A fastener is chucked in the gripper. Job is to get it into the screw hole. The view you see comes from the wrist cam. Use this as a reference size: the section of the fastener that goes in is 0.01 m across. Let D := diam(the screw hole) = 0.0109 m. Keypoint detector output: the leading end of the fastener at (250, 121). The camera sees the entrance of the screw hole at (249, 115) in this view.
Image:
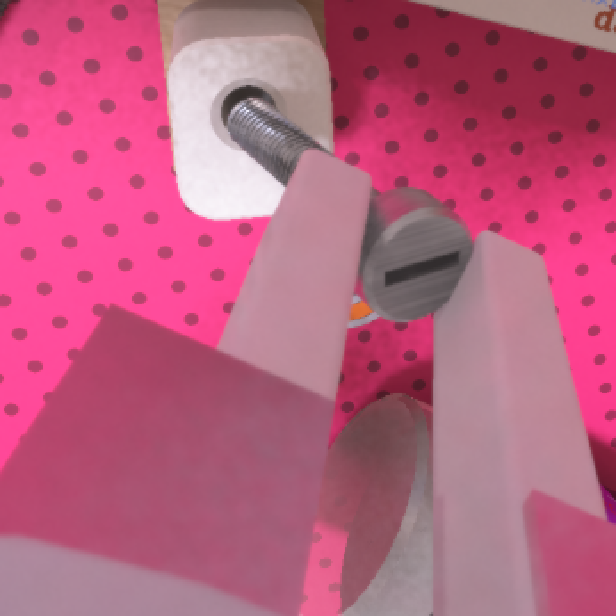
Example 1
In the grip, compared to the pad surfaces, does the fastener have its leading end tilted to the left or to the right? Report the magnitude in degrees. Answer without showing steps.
32° left
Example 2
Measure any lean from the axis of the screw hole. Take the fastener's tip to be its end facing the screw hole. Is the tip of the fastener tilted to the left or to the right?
The tip is tilted to the left.
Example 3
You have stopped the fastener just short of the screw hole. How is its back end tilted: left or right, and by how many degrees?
Right, 21°
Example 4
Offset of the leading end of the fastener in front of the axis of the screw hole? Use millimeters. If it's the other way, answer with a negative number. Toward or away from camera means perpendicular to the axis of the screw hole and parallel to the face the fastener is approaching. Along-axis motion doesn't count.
0.1
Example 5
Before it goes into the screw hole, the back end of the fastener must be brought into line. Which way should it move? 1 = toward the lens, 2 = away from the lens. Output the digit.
1
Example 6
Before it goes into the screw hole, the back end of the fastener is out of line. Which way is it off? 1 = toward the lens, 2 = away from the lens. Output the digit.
2
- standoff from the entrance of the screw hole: 3.9 mm
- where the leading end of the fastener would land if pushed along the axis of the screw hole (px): (249, 115)
